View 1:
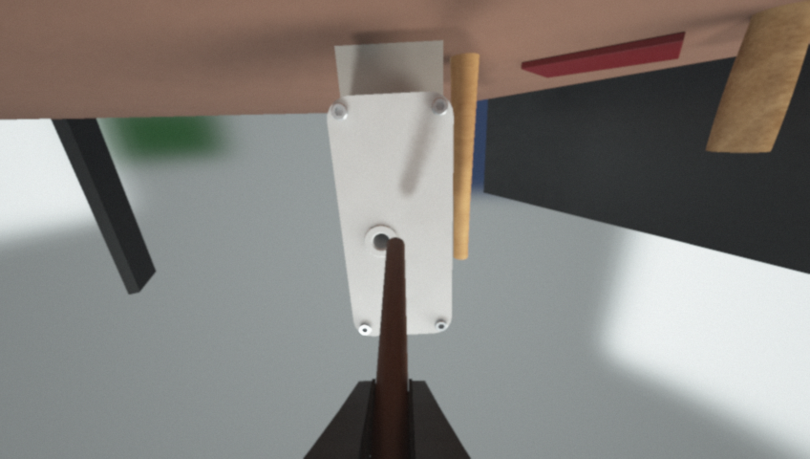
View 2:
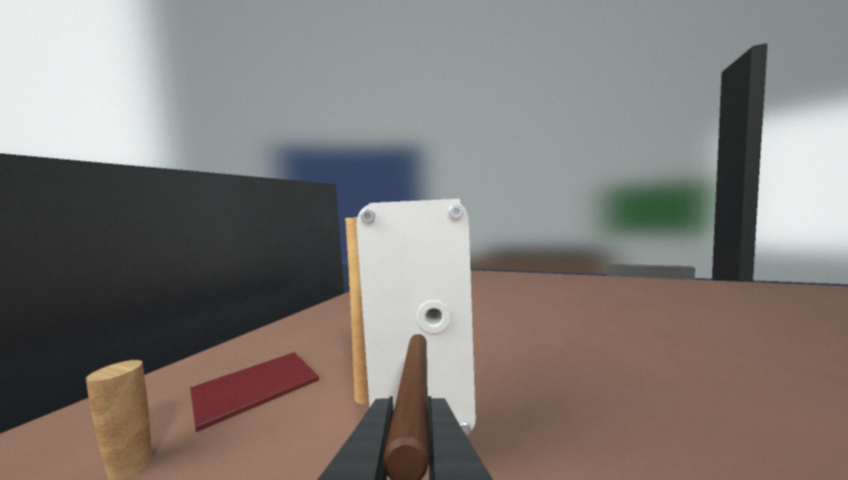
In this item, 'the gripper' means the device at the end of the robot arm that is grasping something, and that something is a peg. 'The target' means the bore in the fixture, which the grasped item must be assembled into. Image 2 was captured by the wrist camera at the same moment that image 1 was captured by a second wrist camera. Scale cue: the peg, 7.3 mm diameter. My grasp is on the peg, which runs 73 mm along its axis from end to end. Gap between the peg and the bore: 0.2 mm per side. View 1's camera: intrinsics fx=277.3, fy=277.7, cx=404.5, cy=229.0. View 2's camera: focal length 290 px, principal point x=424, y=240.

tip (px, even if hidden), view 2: x=418, y=342
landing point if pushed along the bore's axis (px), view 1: x=396, y=231
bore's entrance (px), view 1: x=381, y=241

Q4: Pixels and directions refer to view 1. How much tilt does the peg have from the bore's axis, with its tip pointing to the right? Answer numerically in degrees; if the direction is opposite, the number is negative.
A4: -2

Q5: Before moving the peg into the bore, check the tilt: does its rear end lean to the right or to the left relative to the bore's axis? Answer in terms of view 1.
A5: right

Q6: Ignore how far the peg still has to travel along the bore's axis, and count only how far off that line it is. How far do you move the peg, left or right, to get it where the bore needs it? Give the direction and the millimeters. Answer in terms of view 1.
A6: 6.1 mm left

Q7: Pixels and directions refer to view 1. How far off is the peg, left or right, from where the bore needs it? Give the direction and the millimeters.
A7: 6.1 mm right
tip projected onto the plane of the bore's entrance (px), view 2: x=418, y=328
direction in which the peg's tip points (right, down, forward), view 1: [-0.01, -0.51, 0.86]
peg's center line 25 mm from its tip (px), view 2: x=415, y=362
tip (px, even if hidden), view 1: x=395, y=243

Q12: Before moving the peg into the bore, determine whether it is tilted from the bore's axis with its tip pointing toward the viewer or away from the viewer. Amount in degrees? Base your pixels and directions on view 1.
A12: 11 degrees toward

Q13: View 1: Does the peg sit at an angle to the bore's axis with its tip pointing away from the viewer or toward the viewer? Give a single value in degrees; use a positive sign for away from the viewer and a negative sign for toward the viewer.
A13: -11
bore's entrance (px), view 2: x=433, y=317
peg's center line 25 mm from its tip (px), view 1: x=394, y=287
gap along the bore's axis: 14.7 mm

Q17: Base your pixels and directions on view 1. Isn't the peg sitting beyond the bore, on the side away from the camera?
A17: No
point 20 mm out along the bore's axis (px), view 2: x=435, y=336

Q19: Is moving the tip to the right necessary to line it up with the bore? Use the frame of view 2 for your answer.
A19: yes

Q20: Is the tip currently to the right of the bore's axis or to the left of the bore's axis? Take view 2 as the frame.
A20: left
